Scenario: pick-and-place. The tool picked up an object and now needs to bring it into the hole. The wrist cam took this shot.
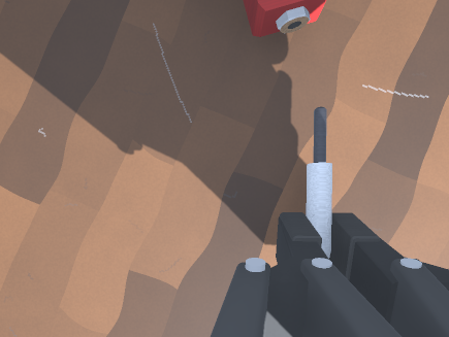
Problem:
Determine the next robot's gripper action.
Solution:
Swing the object's tail end 15° right and 6° to the far side, pivoting on its leading end. Shift the object 1.2 mm left and 1.2 mm to the near side. Then push it straight in.

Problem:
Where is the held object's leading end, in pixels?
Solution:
(320, 108)

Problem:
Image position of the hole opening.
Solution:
(294, 25)

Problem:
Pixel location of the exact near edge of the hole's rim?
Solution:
(293, 22)

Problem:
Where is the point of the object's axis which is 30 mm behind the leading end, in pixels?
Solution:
(319, 201)

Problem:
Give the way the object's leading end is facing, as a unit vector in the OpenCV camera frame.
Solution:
[0.01, -1.00, -0.04]

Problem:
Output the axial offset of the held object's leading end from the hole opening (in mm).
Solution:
27.1 mm

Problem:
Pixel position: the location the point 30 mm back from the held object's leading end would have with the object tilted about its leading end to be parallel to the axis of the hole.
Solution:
(344, 198)

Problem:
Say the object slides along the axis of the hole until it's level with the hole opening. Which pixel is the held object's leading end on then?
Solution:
(298, 25)

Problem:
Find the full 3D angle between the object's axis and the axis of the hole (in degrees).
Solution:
16°
